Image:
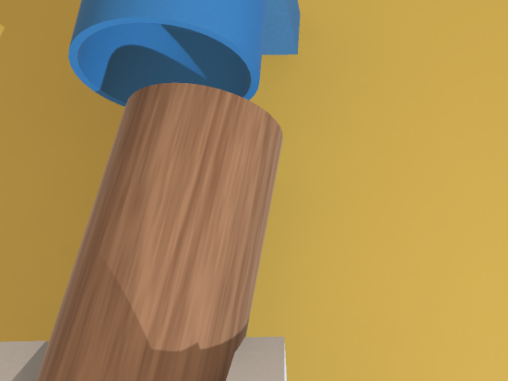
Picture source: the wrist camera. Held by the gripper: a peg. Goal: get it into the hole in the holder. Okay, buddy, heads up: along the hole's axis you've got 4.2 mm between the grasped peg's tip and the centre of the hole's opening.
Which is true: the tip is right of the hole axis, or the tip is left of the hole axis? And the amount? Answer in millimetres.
Right, 7.8 mm

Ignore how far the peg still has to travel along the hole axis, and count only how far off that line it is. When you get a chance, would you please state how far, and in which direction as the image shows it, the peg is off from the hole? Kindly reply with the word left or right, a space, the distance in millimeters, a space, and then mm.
right 7.8 mm

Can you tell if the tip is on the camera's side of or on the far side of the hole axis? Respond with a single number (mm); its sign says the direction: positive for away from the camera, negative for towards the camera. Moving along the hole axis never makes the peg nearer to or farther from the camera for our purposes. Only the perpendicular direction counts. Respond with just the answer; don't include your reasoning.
8.9

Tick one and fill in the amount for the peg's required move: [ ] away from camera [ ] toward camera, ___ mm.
Toward camera, 8.9 mm

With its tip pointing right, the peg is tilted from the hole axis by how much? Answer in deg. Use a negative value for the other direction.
6

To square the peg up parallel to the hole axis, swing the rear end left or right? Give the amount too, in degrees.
Right, 6°
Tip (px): (205, 125)
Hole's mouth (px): (166, 73)
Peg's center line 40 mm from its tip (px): (146, 358)
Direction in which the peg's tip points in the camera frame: [0.12, -0.86, 0.50]
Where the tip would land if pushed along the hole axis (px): (208, 105)
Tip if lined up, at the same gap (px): (162, 94)
